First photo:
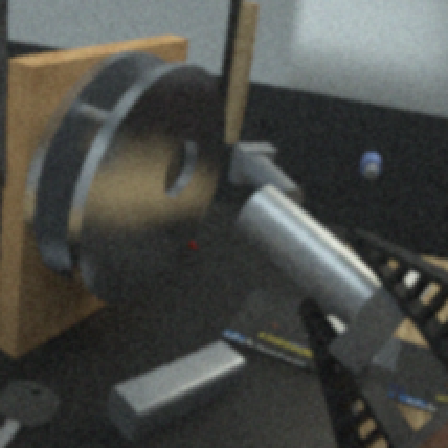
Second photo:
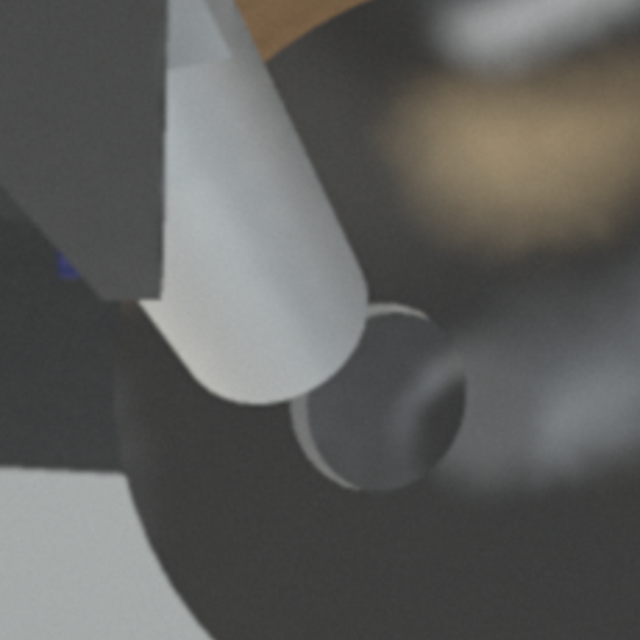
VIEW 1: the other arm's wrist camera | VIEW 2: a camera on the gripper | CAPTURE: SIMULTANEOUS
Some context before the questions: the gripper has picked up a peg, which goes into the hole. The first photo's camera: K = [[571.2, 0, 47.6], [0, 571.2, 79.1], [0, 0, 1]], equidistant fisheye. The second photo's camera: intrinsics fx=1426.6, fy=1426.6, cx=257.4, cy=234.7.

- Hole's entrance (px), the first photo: [181, 169]
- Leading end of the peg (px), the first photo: [255, 207]
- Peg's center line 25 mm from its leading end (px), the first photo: [295, 242]
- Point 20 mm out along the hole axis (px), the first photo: [216, 182]
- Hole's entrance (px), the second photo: [376, 396]
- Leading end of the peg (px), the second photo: [271, 313]
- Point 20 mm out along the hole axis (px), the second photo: [323, 374]
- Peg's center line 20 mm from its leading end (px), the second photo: [221, 229]
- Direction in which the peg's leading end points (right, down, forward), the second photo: [0.29, 0.52, 0.80]
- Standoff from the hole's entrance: 42.5 mm
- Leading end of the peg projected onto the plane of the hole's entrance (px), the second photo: [392, 370]
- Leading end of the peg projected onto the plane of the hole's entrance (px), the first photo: [176, 177]

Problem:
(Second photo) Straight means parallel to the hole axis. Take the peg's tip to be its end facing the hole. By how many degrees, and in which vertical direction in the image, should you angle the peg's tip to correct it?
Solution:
18° up

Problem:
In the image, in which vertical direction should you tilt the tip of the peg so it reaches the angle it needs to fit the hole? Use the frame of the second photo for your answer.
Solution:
Up

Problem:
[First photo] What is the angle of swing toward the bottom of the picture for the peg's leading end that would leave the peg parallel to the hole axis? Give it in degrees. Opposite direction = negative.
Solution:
18

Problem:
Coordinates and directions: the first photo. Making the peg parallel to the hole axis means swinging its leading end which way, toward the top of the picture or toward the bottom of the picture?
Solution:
Down
